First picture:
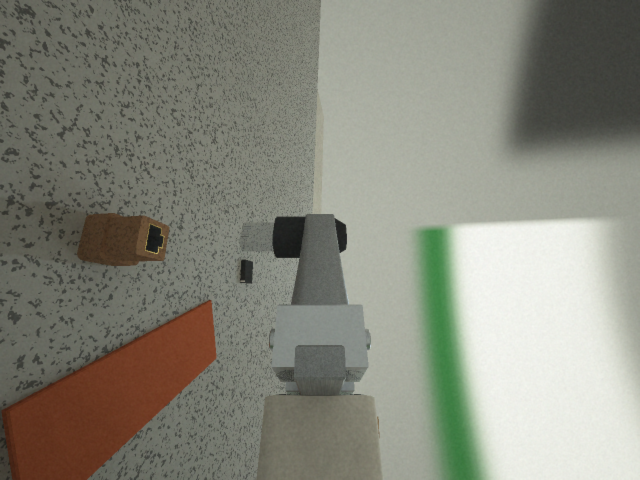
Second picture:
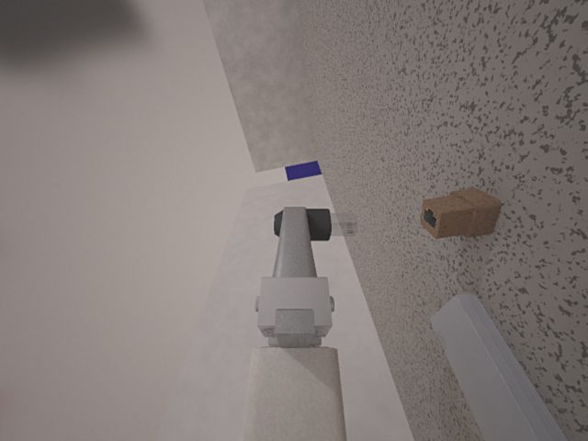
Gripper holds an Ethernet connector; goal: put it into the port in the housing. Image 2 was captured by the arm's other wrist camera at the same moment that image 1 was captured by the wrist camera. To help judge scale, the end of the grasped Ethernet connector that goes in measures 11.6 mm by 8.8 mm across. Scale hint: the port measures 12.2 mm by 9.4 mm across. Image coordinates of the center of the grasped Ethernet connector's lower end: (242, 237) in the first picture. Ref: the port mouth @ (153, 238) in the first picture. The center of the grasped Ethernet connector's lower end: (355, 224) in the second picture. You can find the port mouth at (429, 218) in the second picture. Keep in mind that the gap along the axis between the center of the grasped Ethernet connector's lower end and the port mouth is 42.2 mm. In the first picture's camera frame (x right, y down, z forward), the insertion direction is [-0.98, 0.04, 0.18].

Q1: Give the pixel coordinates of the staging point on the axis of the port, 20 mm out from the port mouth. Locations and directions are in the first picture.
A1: (192, 237)
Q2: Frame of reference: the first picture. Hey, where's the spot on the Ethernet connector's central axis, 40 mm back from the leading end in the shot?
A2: (331, 237)
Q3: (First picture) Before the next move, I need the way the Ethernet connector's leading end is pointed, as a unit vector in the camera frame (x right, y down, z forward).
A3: [-1.00, 0.00, 0.00]
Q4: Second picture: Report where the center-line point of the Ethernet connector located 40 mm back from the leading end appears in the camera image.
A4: (286, 224)
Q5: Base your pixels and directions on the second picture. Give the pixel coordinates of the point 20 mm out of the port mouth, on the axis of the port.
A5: (393, 224)
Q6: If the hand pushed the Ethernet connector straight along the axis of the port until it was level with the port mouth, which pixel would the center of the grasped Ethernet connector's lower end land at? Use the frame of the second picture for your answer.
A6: (430, 212)
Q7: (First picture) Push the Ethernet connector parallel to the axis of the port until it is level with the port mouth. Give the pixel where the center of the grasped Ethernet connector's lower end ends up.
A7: (160, 240)
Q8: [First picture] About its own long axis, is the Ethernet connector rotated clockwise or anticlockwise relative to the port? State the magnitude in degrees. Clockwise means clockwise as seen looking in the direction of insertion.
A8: Clockwise, 26°
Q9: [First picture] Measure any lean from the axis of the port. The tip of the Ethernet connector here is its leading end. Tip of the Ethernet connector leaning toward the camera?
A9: Yes
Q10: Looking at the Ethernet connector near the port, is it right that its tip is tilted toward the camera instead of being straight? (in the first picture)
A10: Yes
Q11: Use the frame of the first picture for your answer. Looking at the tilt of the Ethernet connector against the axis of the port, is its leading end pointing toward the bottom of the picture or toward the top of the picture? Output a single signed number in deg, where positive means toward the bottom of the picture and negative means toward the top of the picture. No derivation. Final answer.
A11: -3
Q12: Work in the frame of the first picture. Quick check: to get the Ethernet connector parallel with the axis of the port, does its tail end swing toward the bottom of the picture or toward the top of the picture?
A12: Up
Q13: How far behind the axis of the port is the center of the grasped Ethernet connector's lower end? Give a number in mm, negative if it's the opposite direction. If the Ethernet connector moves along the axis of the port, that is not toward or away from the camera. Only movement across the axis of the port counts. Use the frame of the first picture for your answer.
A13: 4.1
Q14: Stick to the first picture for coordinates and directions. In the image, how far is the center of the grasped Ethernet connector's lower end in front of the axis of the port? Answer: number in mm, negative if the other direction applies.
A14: -4.1
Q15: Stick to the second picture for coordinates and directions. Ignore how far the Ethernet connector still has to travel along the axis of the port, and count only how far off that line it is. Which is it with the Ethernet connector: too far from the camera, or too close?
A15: Too close to the camera, 2.0 mm.
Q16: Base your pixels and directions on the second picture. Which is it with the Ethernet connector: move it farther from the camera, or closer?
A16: Move it farther from the camera, 2.0 mm.
